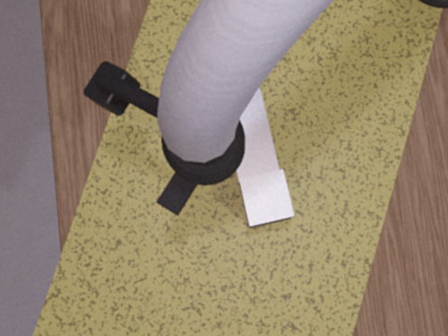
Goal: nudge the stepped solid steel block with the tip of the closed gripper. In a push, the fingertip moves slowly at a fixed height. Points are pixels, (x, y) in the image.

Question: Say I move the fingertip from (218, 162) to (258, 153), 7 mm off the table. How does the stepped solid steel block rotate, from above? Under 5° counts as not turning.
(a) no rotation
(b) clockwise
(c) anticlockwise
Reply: b
